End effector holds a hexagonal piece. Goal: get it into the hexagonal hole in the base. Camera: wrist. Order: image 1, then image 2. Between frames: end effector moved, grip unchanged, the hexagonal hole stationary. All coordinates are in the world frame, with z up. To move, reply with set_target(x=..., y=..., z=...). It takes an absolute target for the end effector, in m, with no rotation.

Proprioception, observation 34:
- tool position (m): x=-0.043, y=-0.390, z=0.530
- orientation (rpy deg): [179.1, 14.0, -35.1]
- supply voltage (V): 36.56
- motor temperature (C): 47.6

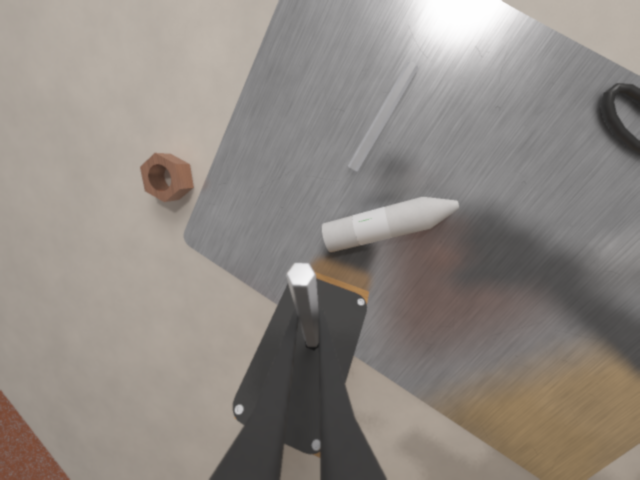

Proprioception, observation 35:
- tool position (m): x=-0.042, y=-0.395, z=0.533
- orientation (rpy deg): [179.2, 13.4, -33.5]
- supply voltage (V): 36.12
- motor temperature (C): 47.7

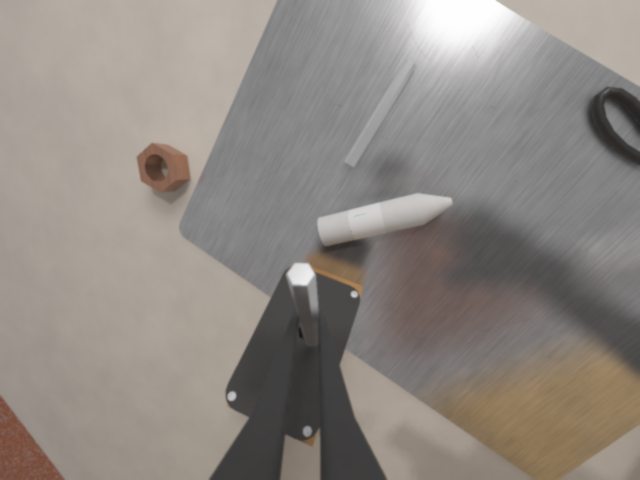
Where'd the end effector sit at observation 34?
x=-0.043, y=-0.390, z=0.530

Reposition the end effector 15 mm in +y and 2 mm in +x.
set_target(x=-0.040, y=-0.380, z=0.533)

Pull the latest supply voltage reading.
36.12 V
